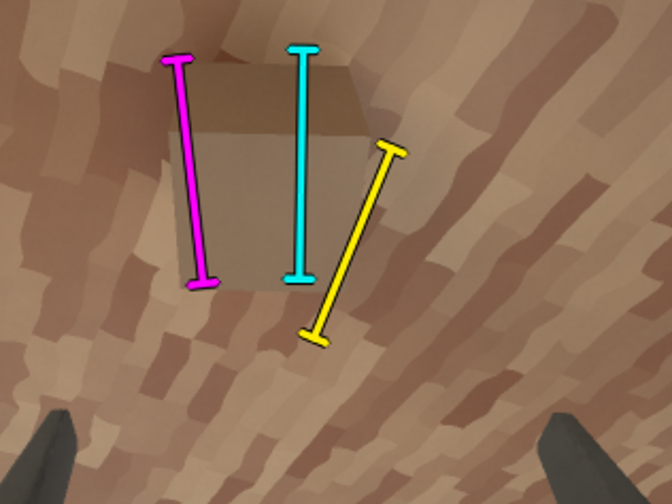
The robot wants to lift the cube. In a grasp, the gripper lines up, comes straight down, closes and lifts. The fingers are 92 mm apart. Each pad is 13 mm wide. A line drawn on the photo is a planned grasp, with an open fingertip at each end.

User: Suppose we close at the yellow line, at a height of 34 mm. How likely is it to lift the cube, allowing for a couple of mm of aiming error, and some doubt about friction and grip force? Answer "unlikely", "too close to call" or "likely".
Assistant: unlikely
